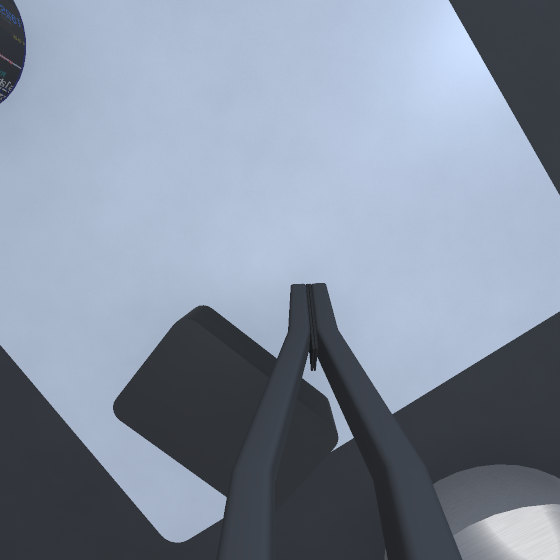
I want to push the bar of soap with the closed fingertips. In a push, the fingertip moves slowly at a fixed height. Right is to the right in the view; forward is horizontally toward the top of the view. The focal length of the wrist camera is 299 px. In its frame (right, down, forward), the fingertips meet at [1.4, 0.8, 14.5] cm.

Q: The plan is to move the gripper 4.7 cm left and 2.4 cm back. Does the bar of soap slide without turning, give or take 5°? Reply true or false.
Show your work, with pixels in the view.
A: The push goes from [307, 296] to [213, 343].
In the view, it goes mostly left.
The center of mass is at [231, 406]. Projected to the push's height, it's at [233, 400].
The push's line passes above the center of mass.
Pushing left, above the center of mass, turns it counterclockwise.
Answer: false

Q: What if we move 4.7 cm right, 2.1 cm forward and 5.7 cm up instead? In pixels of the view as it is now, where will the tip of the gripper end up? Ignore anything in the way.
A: [487, 262]
